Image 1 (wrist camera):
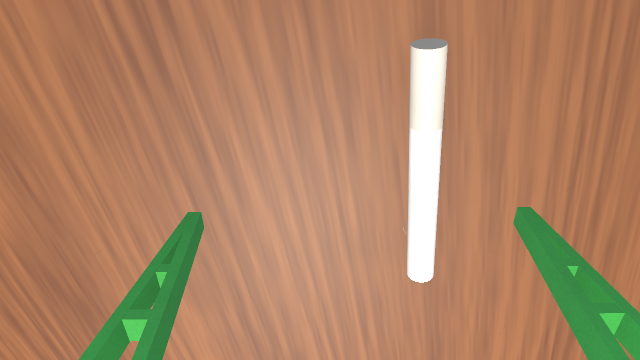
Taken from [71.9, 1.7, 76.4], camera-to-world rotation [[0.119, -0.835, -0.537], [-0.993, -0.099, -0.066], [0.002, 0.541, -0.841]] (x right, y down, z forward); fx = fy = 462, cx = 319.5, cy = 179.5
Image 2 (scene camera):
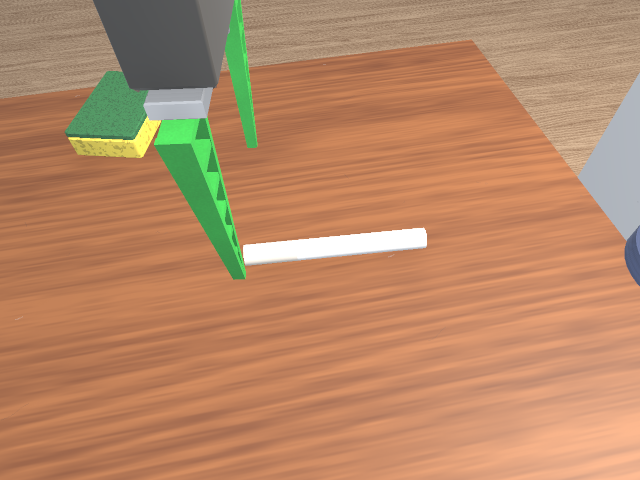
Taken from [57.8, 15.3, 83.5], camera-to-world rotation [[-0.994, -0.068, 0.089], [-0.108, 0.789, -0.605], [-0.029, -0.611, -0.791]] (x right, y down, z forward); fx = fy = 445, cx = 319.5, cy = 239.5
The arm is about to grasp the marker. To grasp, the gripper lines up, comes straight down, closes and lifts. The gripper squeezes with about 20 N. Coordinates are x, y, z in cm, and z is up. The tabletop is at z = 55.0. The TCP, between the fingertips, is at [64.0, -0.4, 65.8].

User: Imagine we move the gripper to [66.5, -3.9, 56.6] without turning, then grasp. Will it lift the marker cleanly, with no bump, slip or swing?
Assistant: No

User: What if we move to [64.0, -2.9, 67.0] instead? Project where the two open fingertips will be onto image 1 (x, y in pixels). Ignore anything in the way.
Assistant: [287, 257] and [622, 252]

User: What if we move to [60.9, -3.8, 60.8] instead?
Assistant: [312, 212] and [527, 209]
